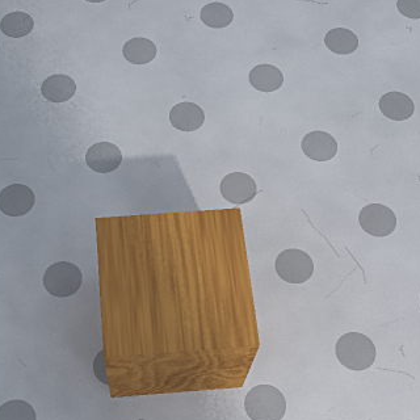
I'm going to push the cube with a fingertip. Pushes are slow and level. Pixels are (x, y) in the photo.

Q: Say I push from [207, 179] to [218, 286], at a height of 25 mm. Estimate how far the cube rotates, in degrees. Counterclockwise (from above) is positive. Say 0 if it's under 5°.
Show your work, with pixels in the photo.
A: In the photo, it goes mostly down.
The center of mass is at [172, 307]. Projected to the push's height, it's at [172, 312].
The push's line passes right of the center of mass.
Pushing down, right of the center of mass, turns it clockwise.
Answer: -35
